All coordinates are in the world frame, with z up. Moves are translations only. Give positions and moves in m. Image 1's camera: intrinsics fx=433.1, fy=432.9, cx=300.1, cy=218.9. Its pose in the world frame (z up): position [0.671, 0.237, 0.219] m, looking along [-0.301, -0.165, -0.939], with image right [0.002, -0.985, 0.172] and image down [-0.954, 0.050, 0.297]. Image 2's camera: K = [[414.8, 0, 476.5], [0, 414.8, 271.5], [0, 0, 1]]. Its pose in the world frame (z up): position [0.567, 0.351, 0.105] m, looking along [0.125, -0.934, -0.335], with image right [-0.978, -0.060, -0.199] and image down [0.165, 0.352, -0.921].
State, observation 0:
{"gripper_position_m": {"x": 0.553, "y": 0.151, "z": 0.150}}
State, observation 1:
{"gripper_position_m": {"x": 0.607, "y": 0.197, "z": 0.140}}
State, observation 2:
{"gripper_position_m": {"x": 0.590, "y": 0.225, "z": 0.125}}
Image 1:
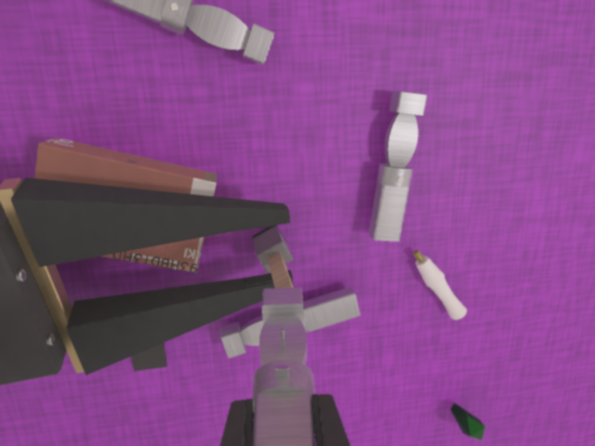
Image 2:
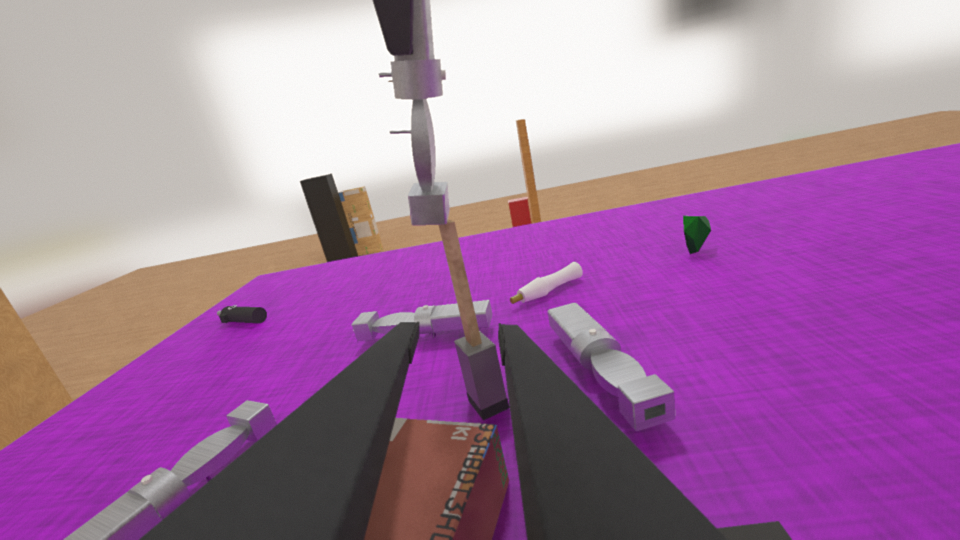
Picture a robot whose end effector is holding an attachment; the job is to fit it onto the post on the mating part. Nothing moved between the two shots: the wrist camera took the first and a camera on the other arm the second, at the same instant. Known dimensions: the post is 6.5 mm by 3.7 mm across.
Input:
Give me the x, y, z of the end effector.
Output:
{"x": 0.590, "y": 0.225, "z": 0.125}
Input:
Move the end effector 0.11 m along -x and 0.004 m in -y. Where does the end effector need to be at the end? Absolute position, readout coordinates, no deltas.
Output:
{"x": 0.480, "y": 0.221, "z": 0.125}
